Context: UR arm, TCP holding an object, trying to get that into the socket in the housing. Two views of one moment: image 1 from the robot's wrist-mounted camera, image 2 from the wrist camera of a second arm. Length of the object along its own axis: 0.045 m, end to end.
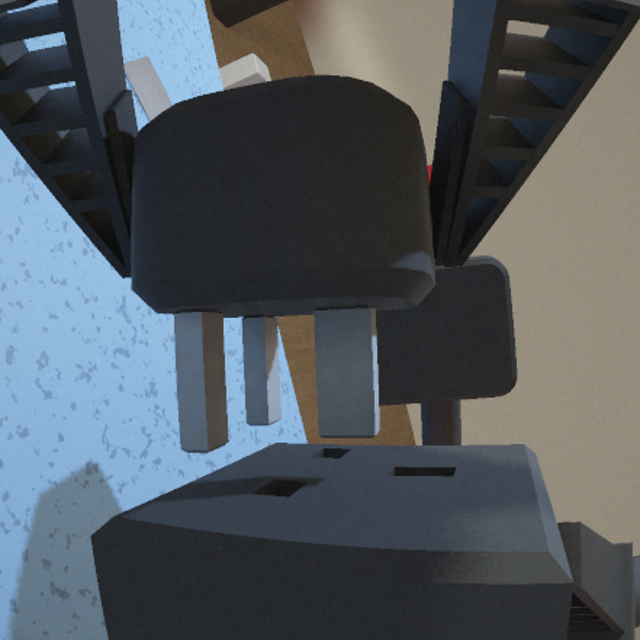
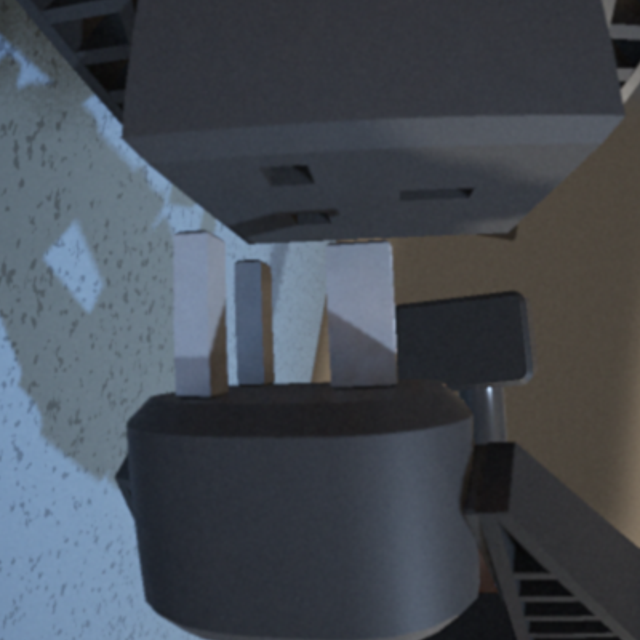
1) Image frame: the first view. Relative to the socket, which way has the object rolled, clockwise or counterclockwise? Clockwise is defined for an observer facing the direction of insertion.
Counterclockwise
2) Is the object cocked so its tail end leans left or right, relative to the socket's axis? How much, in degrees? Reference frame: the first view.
0.1° left
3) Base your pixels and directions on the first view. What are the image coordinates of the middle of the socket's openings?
(371, 470)
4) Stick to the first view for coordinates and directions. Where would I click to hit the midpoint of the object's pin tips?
(299, 436)
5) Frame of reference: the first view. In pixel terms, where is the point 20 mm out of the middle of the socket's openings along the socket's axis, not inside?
(367, 332)
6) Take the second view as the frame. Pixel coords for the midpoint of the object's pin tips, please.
(300, 246)
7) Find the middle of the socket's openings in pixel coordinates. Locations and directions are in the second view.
(376, 197)
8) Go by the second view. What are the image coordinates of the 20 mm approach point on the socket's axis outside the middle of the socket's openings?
(384, 358)
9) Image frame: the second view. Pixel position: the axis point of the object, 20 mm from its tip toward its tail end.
(306, 403)
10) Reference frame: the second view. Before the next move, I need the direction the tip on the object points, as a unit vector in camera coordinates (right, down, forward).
[-0.05, -0.98, 0.18]
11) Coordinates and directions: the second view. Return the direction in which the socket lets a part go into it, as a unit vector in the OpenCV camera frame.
[-0.05, -0.98, 0.18]
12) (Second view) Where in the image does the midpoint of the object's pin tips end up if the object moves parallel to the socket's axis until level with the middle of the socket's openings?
(299, 205)
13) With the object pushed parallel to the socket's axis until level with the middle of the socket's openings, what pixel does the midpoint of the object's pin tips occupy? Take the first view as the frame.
(300, 471)
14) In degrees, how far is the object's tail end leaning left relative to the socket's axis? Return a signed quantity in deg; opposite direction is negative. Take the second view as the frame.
0.1
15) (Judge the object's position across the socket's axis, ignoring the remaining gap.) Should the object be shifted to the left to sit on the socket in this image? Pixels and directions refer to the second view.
No
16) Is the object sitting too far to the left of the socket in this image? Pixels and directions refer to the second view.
Yes
